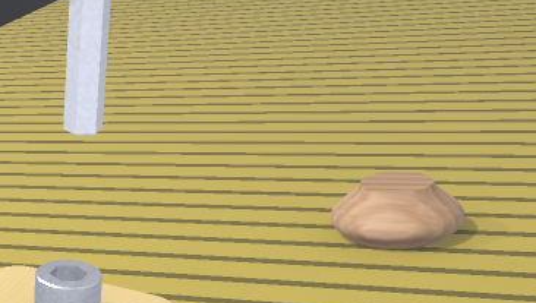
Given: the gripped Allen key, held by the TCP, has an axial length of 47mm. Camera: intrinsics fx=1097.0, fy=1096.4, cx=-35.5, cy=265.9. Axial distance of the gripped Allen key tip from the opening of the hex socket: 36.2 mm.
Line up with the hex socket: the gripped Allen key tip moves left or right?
left
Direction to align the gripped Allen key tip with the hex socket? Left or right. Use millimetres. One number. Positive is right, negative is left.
-1.4
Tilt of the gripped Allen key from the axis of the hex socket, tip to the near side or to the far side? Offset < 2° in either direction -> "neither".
neither
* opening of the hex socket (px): (68, 273)
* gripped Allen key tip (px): (82, 130)
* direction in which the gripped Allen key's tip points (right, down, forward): [-0.01, 0.90, 0.43]
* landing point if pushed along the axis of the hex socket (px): (74, 274)
